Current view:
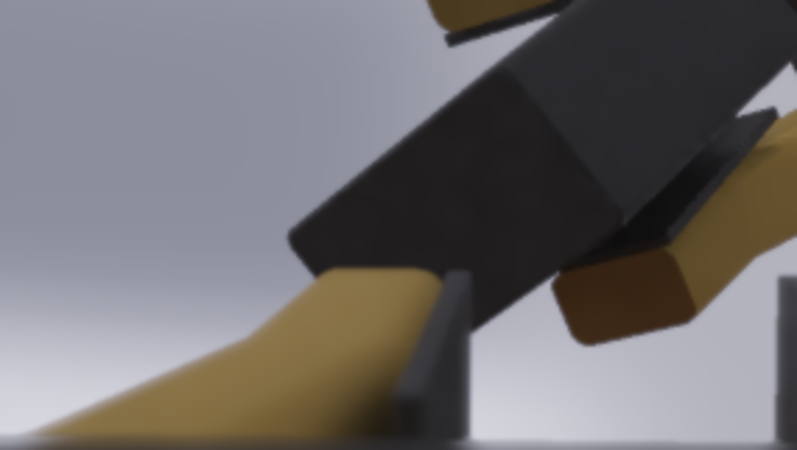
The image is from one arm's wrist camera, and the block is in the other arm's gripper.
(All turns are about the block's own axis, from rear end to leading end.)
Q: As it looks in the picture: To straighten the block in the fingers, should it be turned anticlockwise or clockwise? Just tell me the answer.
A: Clockwise
